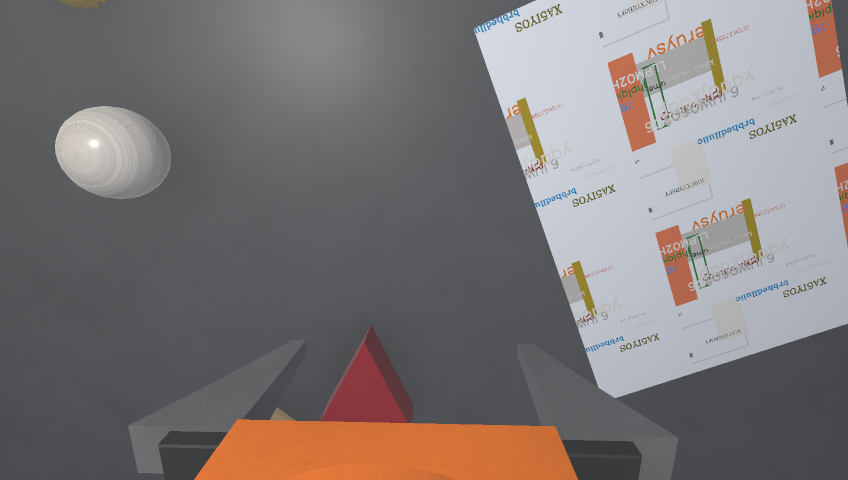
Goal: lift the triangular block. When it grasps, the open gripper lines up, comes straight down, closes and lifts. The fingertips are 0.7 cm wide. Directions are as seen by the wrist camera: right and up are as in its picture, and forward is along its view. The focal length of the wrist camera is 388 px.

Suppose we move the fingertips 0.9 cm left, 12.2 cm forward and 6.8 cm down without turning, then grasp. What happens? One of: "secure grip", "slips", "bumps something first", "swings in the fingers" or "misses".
bumps something first

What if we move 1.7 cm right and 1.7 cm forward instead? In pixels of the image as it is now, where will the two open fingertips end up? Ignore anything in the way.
[352, 336] and [545, 339]

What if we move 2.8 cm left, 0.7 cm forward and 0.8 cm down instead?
[249, 358] and [450, 361]

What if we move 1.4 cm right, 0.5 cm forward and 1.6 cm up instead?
[341, 308] and [547, 310]

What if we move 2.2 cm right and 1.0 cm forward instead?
[359, 340] and [560, 343]

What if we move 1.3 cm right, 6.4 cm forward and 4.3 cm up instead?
[359, 246] and [513, 247]

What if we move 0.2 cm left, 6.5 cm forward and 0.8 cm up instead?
[336, 303] and [488, 305]

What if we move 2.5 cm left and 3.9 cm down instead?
[249, 435] and [459, 440]

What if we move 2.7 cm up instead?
[306, 284] and [517, 287]
